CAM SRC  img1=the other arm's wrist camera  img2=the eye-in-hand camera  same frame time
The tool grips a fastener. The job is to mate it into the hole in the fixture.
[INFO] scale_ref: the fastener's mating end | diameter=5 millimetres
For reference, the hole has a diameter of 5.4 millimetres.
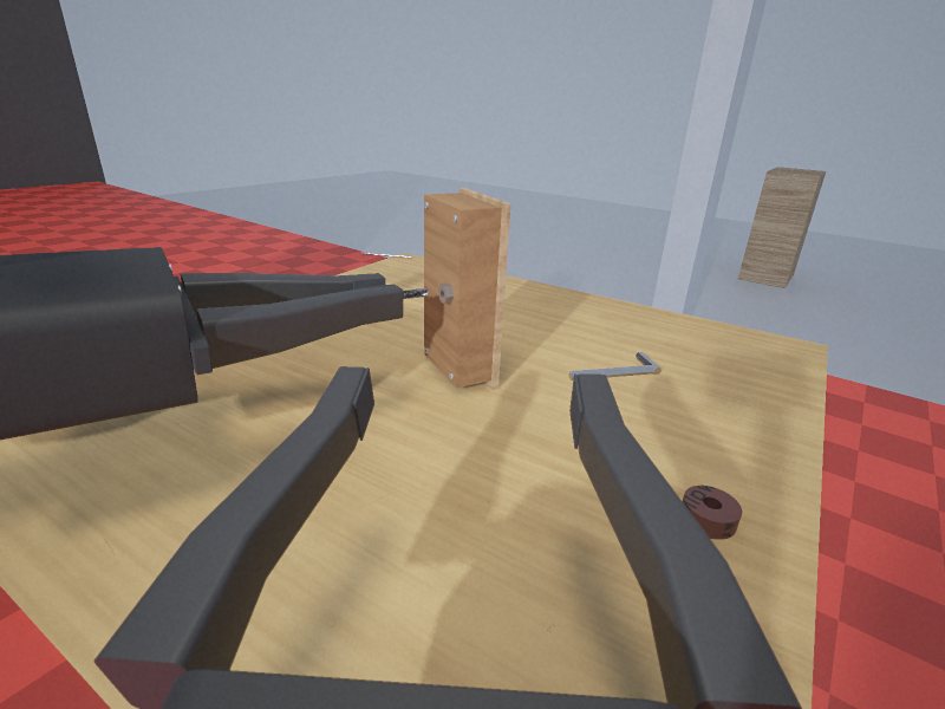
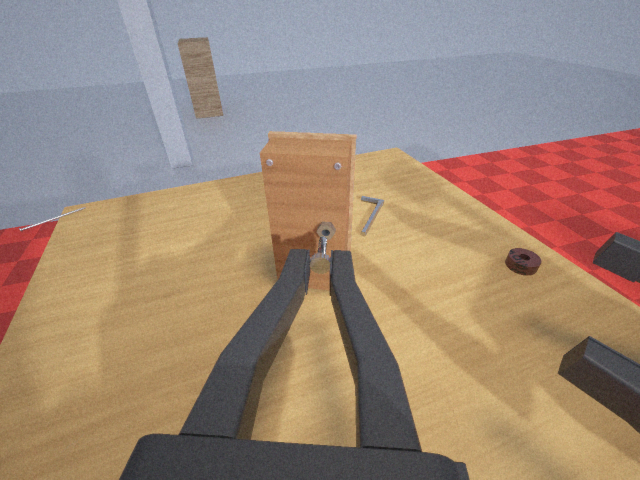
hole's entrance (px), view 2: (325, 232)
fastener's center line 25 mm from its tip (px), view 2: (320, 265)
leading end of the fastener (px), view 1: (426, 292)
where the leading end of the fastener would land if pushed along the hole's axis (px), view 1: (442, 290)
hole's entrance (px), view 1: (442, 293)
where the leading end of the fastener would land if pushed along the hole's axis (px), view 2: (325, 229)
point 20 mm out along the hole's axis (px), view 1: (409, 298)

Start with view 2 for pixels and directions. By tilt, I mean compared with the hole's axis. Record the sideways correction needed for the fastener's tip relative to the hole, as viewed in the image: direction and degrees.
Right, 4.9°

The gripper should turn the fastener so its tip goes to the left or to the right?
So the tip goes to the right.

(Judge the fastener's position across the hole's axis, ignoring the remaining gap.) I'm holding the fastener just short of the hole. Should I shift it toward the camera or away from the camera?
I should shift it away from the camera.
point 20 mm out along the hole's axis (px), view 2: (320, 252)
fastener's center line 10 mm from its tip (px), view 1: (410, 294)

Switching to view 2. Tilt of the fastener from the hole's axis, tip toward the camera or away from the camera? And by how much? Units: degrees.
away, 4.1°
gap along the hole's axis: 10.0 mm
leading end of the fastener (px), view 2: (323, 239)
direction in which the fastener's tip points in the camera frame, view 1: [0.84, -0.16, 0.52]
